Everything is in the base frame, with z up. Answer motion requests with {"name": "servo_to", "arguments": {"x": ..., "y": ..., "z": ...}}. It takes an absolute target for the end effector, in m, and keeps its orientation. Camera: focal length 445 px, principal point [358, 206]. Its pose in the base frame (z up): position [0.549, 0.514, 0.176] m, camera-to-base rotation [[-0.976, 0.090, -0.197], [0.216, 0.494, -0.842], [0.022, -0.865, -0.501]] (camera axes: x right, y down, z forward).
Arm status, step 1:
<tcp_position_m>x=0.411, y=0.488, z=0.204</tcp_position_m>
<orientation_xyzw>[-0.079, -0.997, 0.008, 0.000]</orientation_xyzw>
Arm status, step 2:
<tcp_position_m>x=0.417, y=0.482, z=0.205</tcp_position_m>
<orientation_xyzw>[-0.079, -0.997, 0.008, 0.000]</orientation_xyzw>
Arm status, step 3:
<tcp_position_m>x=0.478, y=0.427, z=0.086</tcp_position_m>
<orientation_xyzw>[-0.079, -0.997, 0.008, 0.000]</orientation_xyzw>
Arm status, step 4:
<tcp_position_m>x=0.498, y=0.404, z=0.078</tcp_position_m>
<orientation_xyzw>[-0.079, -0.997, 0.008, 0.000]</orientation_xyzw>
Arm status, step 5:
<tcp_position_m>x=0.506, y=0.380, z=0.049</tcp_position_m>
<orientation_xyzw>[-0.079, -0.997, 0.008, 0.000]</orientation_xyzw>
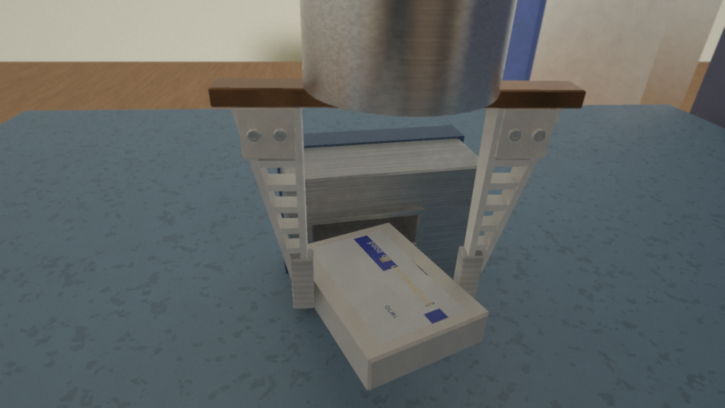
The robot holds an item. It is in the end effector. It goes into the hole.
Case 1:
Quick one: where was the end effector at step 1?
x=0.411, y=0.488, z=0.204

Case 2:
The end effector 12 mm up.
{"name": "servo_to", "arguments": {"x": 0.506, "y": 0.380, "z": 0.061}}

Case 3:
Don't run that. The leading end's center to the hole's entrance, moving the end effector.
{"name": "servo_to", "arguments": {"x": 0.492, "y": 0.373, "z": 0.049}}
